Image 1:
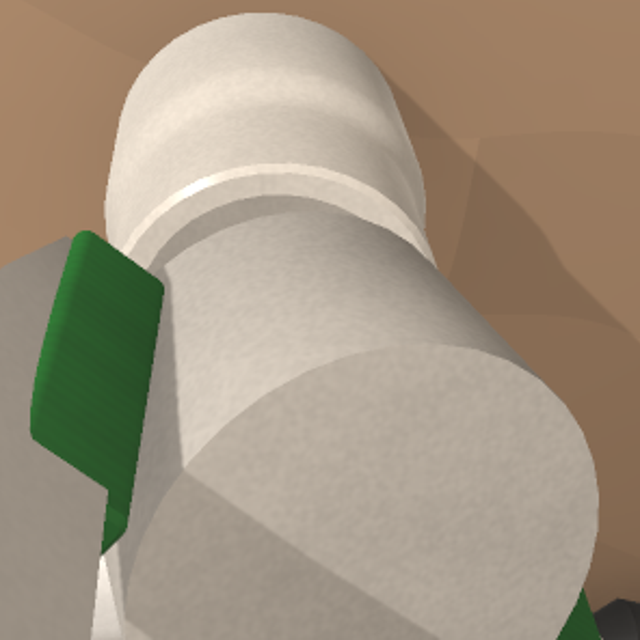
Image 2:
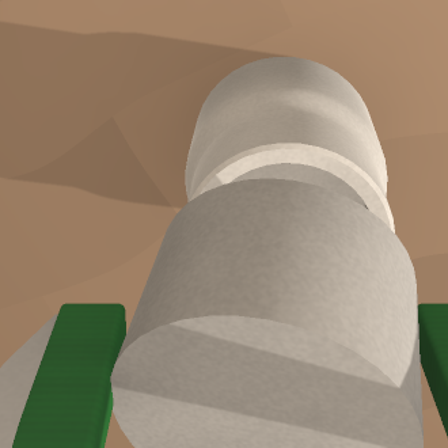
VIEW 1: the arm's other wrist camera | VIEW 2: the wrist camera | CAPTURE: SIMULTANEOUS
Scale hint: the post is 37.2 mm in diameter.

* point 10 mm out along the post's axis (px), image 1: (280, 376)
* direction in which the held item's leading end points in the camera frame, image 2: [0.19, -0.47, 0.86]
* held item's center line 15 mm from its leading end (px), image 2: (271, 360)
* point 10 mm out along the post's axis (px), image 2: (289, 277)
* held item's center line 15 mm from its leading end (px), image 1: (333, 494)
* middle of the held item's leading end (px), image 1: (281, 396)
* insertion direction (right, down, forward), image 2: [0.05, -0.28, 0.96]
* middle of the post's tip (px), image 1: (275, 318)
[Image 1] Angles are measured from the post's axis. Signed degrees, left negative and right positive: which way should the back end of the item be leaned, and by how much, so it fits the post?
-15°
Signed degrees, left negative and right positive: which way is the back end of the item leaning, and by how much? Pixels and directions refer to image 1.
+15°
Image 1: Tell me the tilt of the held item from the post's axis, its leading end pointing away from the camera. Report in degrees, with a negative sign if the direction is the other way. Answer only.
3
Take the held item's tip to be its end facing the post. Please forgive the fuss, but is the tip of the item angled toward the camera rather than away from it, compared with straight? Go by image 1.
No
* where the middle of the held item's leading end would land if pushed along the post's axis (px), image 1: (275, 327)
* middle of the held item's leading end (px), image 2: (284, 277)
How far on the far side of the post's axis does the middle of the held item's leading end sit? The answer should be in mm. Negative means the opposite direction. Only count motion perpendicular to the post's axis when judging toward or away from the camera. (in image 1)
1.2
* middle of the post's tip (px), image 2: (288, 242)
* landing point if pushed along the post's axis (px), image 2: (283, 237)
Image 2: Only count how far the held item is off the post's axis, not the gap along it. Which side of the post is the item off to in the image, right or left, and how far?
Left, 0.8 mm
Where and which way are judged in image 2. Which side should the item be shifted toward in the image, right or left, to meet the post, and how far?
Right, 0.8 mm
